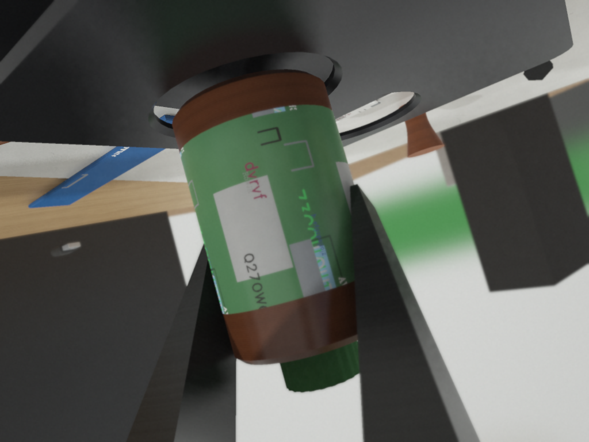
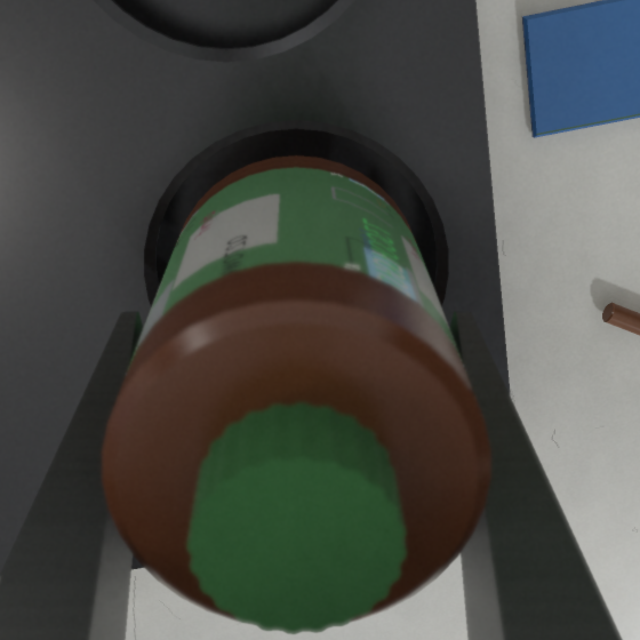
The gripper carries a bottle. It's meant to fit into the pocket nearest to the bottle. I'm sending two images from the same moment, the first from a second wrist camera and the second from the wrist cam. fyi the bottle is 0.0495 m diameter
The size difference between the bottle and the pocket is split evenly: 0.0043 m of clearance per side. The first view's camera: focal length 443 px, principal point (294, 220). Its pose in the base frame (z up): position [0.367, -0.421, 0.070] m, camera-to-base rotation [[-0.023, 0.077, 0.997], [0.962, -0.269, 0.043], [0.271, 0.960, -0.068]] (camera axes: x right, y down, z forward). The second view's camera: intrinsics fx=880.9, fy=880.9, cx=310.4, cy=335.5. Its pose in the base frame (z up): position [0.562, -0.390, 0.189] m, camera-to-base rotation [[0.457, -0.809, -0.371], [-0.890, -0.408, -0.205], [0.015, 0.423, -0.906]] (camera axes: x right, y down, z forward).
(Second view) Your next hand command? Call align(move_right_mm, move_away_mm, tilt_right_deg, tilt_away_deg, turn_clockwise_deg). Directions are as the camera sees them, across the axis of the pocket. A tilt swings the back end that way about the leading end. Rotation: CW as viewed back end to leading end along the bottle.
align(0.0, 0.1, 0, 0, 0)
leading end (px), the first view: (248, 103)
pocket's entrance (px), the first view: (248, 103)
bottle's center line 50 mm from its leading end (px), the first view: (291, 255)
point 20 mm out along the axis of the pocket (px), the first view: (265, 163)
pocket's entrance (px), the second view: (296, 274)
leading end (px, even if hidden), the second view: (296, 274)
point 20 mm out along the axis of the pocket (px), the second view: (296, 313)
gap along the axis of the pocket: 0 mm
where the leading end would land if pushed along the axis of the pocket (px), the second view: (296, 273)
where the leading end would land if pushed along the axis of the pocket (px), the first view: (248, 103)
